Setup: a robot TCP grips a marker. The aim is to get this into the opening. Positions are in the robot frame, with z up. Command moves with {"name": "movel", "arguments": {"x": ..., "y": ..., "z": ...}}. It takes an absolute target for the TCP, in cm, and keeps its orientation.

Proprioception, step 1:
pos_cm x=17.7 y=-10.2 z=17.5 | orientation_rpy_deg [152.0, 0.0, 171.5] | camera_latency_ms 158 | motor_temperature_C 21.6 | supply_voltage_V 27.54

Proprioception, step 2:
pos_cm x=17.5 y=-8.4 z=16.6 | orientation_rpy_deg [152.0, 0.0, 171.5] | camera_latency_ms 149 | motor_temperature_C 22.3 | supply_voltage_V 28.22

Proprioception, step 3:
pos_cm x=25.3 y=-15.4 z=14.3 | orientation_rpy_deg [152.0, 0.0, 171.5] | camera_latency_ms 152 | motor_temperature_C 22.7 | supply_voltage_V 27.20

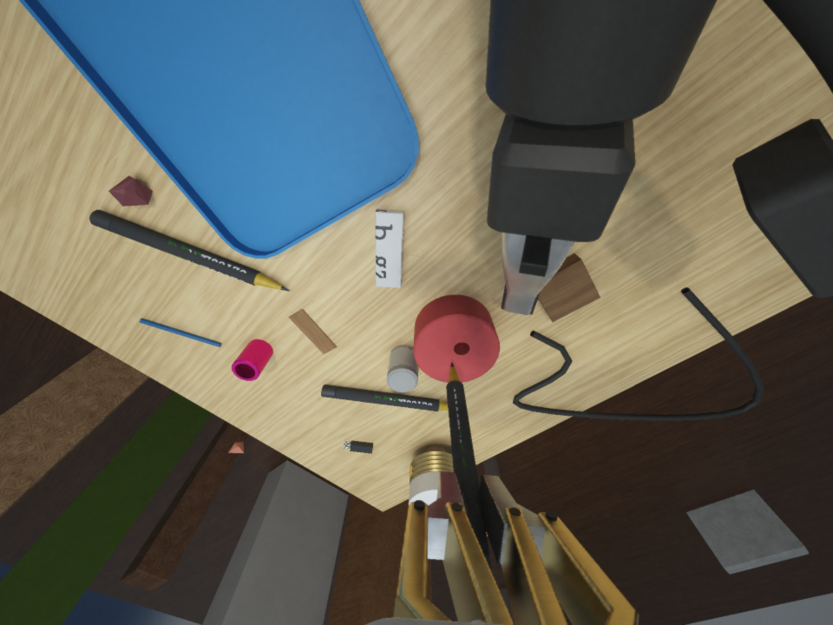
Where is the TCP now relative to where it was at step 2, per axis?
x=7.8 y=-7.0 z=-2.3
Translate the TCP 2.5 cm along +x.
{"name": "movel", "arguments": {"x": 27.8, "y": -15.4, "z": 14.3}}
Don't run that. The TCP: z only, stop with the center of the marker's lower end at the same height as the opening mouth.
{"name": "movel", "arguments": {"x": 25.3, "y": -15.4, "z": 13.2}}
